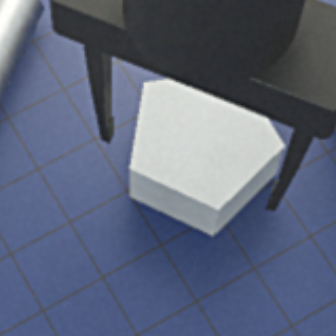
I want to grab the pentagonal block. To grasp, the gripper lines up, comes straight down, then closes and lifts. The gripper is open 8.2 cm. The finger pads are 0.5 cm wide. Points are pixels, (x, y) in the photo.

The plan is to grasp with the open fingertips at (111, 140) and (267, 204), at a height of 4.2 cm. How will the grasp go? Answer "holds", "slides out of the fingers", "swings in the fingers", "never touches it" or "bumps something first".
never touches it
